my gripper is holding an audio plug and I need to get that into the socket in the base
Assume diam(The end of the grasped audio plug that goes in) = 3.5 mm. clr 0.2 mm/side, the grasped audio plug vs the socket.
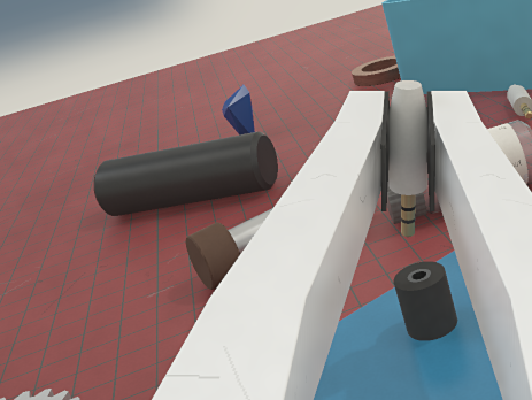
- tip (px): (408, 234)
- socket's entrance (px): (419, 275)
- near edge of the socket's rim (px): (420, 279)
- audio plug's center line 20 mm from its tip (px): (408, 164)
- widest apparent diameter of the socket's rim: 15 px
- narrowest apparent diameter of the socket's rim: 8 px
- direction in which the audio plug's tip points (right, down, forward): [0.00, 0.93, 0.37]
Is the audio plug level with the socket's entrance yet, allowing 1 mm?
no
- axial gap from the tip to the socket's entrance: 12.0 mm
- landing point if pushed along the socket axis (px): (419, 275)
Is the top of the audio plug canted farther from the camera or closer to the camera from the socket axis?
closer
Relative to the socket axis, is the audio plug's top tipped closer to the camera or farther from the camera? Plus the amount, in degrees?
7° closer
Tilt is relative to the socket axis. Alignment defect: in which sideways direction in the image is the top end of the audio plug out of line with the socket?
Right
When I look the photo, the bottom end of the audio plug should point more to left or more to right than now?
right
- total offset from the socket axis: 0.2 mm
